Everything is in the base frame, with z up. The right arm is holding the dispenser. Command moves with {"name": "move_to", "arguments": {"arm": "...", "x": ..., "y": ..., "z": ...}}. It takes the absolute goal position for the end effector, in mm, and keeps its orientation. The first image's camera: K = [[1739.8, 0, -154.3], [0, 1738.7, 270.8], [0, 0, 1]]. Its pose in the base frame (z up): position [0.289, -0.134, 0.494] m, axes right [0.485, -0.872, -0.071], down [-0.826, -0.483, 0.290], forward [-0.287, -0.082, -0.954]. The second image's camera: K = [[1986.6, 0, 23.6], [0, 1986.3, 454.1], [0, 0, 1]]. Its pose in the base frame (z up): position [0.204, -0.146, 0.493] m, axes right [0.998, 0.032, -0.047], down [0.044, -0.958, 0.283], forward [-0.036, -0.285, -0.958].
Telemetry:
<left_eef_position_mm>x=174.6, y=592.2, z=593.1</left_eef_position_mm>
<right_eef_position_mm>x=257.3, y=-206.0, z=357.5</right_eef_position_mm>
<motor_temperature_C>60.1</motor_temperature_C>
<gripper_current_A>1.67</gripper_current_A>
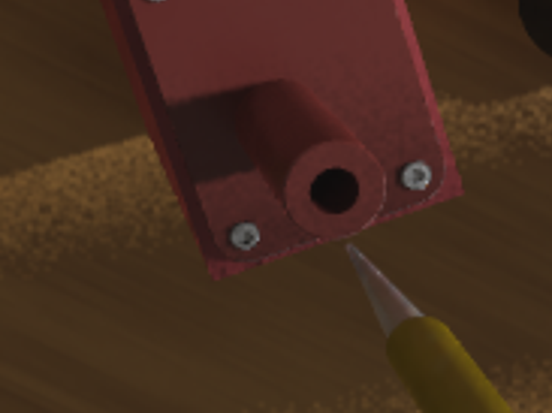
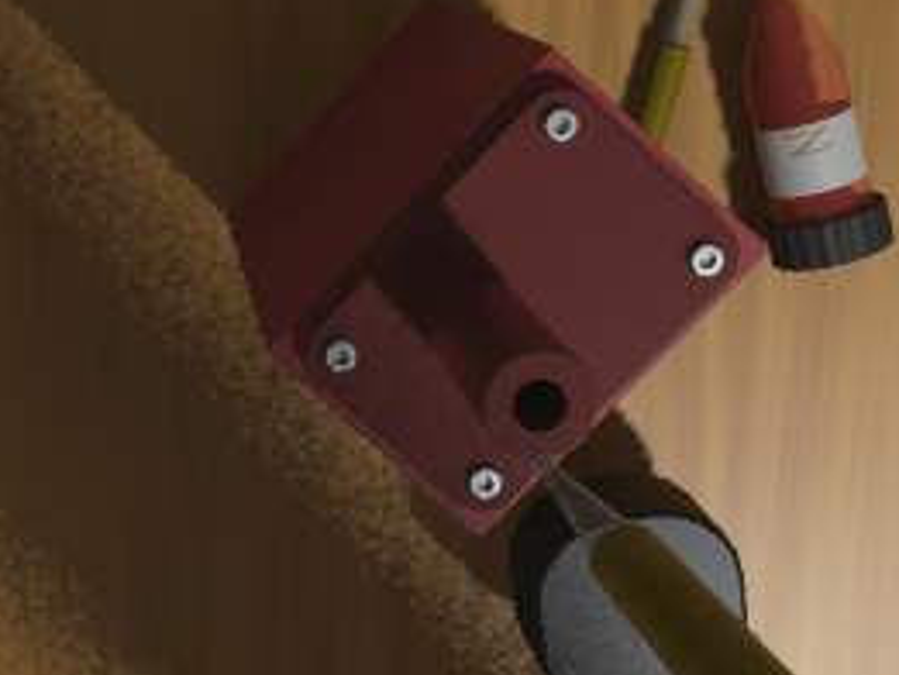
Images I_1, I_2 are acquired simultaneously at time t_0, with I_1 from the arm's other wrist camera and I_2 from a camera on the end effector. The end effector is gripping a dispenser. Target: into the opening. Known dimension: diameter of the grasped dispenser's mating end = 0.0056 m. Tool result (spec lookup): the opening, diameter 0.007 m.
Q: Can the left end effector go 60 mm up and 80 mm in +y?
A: {"name": "move_to", "arguments": {"arm": "left", "x": 174.6, "y": 672.2, "z": 653.1}}

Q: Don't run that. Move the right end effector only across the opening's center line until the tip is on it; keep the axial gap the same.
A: {"name": "move_to", "arguments": {"arm": "right", "x": 261.2, "y": -204.2, "z": 357.5}}
